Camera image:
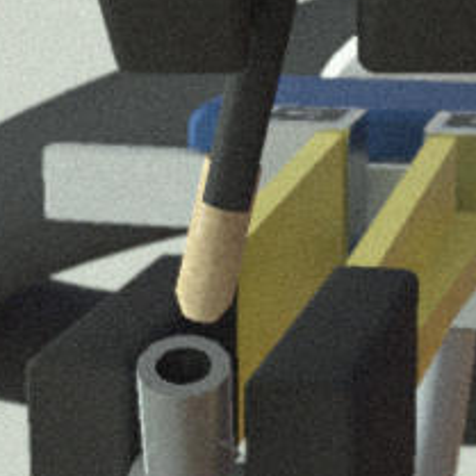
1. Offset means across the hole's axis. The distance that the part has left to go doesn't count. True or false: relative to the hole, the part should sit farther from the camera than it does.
True

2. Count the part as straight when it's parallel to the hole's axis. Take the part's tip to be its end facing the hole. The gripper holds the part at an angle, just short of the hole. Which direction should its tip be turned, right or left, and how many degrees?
Right, 14 degrees

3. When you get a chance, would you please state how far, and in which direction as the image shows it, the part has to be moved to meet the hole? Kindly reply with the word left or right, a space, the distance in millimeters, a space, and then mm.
left 2 mm

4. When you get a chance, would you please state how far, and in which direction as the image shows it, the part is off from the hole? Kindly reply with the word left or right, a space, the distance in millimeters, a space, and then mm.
right 2 mm

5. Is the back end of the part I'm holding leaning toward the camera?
No.

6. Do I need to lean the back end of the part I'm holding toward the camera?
Yes.
